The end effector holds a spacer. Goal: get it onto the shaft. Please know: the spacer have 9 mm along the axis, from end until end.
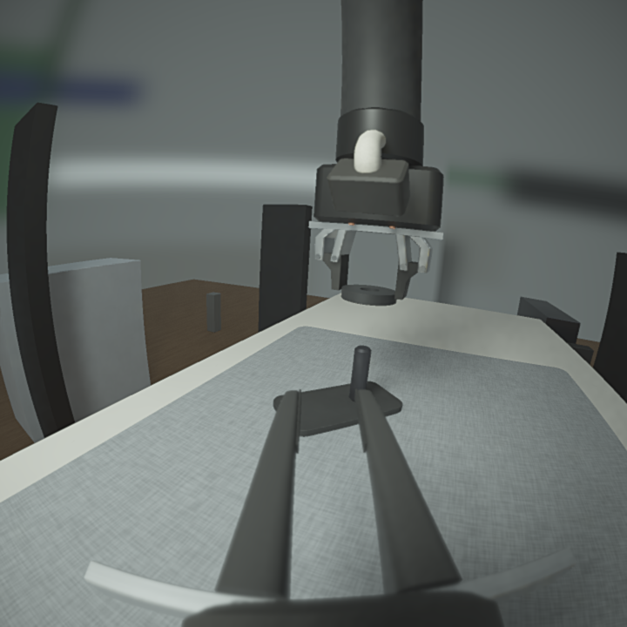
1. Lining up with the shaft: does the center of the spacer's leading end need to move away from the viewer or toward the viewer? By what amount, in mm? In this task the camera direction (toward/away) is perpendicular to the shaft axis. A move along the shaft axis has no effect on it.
Hard to tell from this view: somewhere between 10 mm toward and 1 mm away. A closer look or another angle would help.
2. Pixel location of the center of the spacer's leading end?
(368, 299)
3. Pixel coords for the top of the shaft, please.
(363, 347)
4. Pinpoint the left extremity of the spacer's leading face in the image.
(341, 296)
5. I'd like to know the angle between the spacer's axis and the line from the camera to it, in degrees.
79°
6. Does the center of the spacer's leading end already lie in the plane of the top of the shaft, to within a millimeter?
no
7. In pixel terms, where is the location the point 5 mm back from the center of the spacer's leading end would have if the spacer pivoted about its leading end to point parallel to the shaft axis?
(369, 293)
